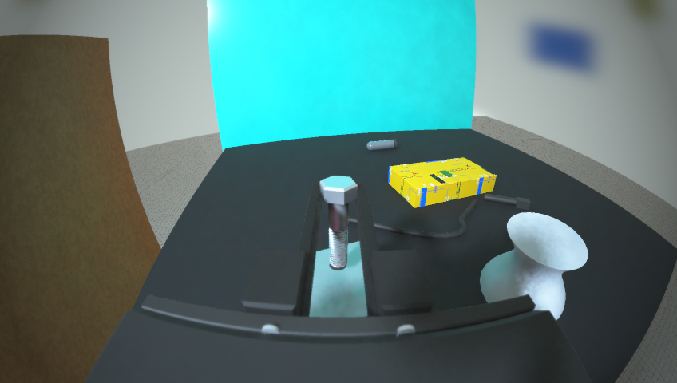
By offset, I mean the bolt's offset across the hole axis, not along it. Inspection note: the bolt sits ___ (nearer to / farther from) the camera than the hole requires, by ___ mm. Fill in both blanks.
Nearer to, 8 mm
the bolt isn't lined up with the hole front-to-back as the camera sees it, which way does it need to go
back, away from the camera
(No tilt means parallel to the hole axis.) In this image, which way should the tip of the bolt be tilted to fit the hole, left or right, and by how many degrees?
Right, 2.1 degrees
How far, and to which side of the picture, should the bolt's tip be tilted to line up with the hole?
2.1° to the right
